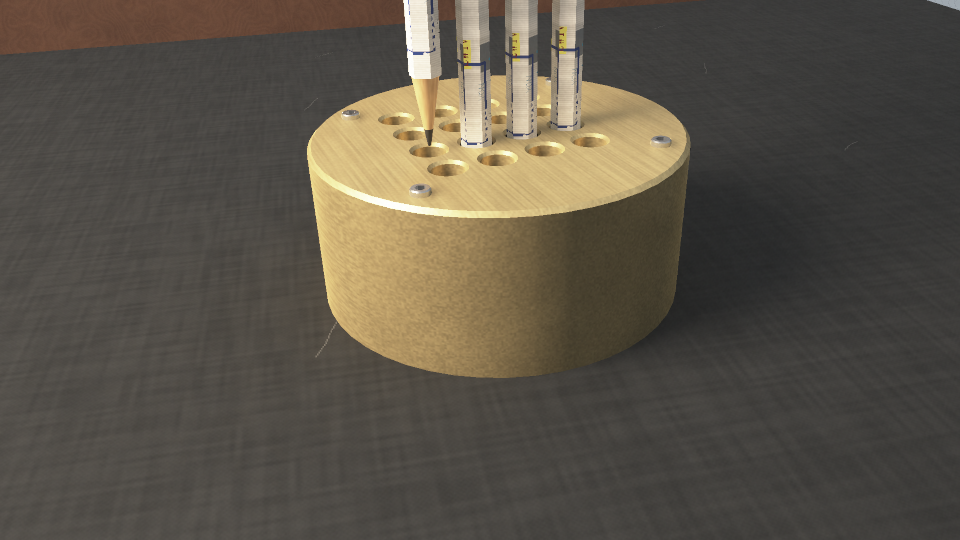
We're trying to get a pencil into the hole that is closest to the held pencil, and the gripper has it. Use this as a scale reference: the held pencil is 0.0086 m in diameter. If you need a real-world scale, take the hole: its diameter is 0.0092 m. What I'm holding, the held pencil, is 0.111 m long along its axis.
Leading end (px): x=429, y=145
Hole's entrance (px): x=429, y=149
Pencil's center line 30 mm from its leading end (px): x=422, y=33
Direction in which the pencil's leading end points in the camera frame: [0.03, 0.87, 0.49]
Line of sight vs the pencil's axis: 69 deg
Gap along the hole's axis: 1.3 mm
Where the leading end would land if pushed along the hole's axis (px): x=429, y=149
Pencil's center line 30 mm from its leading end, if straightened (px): x=422, y=33
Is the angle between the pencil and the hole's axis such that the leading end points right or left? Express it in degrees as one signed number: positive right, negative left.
0
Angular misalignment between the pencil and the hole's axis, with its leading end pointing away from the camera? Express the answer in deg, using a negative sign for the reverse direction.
0
